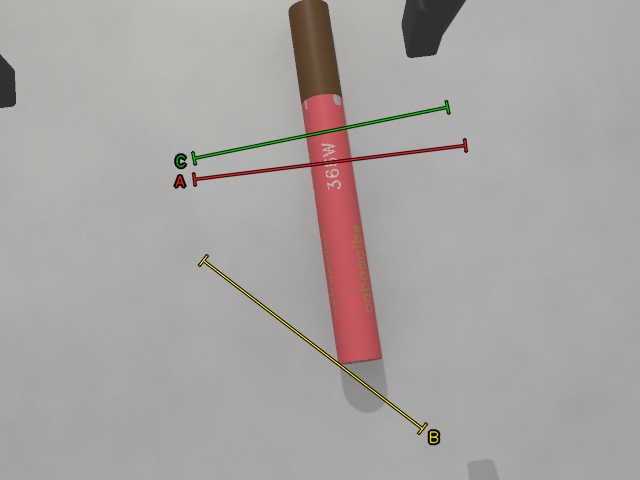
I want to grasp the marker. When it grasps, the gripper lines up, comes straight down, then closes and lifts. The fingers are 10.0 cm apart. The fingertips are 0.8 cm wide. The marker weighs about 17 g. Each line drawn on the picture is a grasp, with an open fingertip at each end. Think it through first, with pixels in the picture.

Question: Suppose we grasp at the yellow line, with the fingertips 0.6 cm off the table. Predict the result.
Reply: Open fingertips: [203, 260] and [422, 428]
Way in: clear.
The fingers overlap it by 0.9 cm from their tips.
They meet a corner or a slope.
That's too steep for friction to hold.
Answer: It slips out as the fingers close.
